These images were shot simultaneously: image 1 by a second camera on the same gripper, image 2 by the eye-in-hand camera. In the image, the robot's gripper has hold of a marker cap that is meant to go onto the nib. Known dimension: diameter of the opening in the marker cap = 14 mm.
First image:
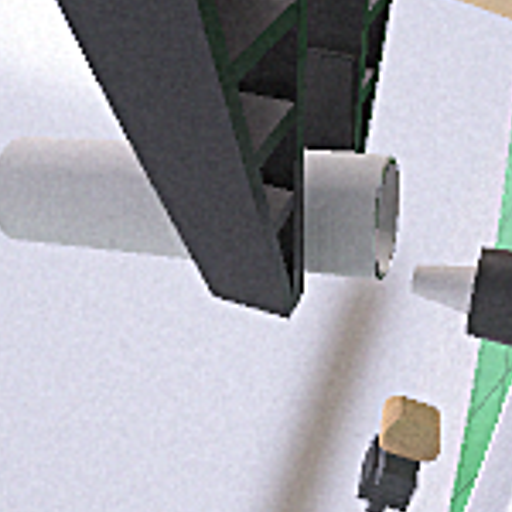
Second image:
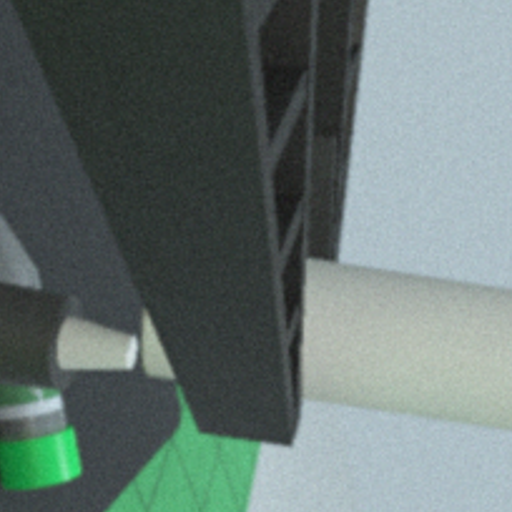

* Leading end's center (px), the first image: (388, 218)
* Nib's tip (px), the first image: (414, 279)
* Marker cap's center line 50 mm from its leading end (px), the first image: (57, 190)
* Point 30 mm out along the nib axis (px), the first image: (208, 239)
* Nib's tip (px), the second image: (131, 352)
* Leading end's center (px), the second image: (157, 306)
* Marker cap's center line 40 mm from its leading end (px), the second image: (500, 358)
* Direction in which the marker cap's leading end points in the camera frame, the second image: [-0.99, -0.15, 0.00]
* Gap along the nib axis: 4.0 mm
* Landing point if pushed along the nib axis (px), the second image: (123, 301)
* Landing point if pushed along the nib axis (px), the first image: (419, 223)
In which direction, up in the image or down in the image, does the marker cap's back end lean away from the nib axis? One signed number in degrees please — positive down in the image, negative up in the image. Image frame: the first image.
5
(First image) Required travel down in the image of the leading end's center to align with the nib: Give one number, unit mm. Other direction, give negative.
7.2
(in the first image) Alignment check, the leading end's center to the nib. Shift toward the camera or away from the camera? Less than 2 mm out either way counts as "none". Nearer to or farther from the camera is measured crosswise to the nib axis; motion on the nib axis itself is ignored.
Away
